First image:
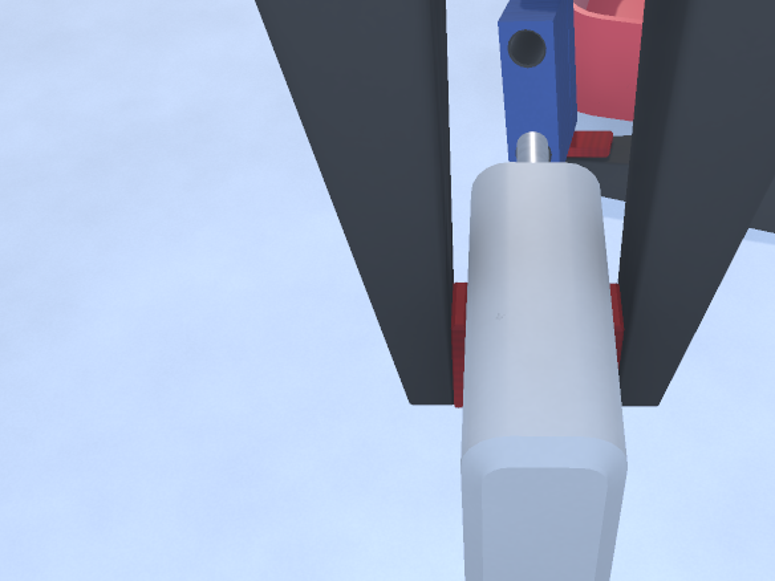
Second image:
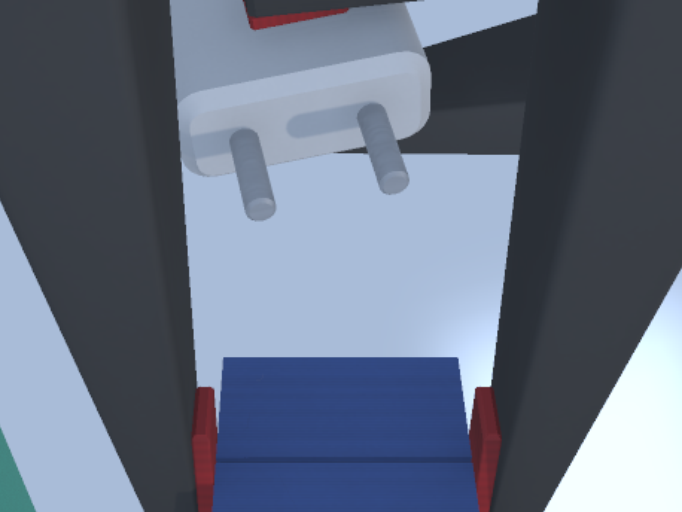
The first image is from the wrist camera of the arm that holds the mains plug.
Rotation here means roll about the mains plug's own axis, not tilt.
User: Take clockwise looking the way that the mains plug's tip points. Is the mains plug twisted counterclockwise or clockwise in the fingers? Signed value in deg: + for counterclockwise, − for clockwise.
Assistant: 0.0
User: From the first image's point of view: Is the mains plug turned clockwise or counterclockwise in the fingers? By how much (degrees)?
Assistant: 0.0 degrees
